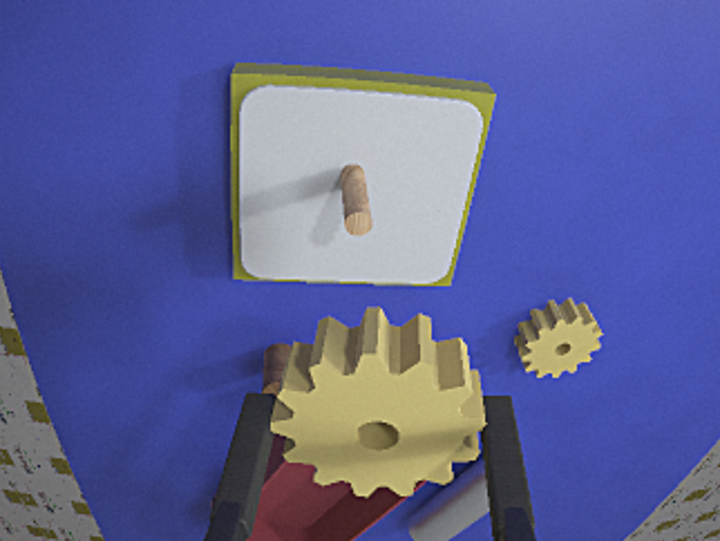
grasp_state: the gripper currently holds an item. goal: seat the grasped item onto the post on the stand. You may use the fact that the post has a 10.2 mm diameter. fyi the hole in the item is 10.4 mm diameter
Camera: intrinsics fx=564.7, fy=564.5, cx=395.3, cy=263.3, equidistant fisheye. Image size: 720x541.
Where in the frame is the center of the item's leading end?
[380, 387]
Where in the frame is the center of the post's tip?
[358, 224]
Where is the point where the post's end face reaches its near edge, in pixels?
[357, 212]
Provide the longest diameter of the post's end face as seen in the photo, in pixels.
28 px
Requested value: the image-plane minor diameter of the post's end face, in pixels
23 px
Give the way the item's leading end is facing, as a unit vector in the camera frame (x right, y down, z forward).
[0.02, -0.52, 0.86]
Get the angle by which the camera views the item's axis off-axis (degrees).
44°
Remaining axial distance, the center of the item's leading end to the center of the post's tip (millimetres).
77 mm
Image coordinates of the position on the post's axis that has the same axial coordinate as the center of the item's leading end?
[380, 386]
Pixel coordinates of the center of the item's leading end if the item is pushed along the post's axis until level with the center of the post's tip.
[358, 224]
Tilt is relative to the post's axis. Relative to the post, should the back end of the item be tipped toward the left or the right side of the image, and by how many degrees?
Toward the right side, 7 degrees
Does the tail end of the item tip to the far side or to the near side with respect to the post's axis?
Near side
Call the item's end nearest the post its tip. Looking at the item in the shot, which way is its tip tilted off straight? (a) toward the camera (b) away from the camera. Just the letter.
b
